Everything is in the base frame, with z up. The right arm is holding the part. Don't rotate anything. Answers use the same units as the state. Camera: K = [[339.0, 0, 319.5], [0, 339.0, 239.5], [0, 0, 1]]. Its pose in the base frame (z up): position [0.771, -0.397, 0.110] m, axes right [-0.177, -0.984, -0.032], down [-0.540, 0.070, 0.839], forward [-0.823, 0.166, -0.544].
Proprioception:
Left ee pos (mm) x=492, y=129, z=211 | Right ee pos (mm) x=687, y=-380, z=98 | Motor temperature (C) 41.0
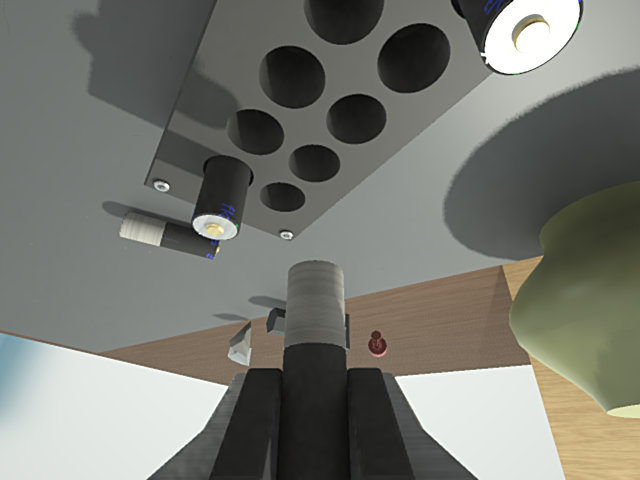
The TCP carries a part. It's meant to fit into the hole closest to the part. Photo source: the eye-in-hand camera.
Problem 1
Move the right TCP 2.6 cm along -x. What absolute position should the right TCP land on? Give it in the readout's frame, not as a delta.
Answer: x=661, y=-380, z=98
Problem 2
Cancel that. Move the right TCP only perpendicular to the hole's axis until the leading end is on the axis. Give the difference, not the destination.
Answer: x=1, y=2, z=0
